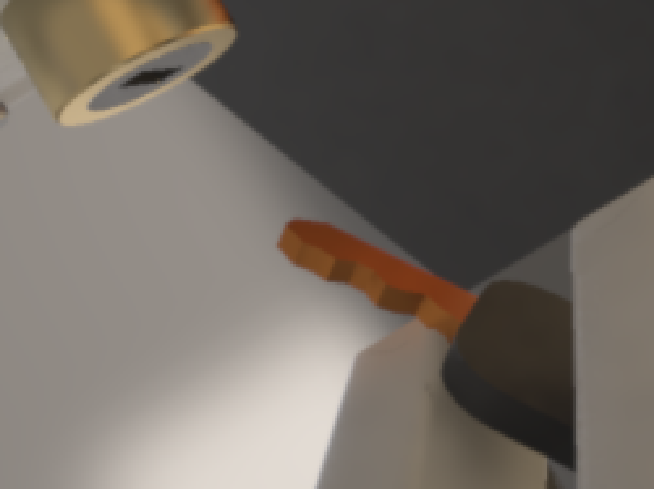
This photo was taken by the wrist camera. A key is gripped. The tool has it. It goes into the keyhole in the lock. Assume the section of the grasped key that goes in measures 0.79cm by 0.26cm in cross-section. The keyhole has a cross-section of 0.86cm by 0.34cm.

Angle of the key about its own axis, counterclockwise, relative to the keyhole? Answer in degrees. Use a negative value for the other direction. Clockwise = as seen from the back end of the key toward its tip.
4
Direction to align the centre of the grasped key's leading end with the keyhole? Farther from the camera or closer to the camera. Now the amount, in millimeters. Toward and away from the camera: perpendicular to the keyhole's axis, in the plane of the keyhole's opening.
Closer, 1 mm
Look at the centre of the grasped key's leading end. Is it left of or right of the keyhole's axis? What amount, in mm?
Right, 4 mm
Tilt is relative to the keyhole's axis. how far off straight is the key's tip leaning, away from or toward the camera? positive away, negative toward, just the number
+15°
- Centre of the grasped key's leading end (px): (285, 231)
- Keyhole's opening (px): (151, 76)
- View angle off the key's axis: 76°
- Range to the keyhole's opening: 11.4 cm
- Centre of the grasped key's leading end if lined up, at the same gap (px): (253, 251)
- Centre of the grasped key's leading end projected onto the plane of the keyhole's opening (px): (185, 60)
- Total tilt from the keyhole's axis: 33°
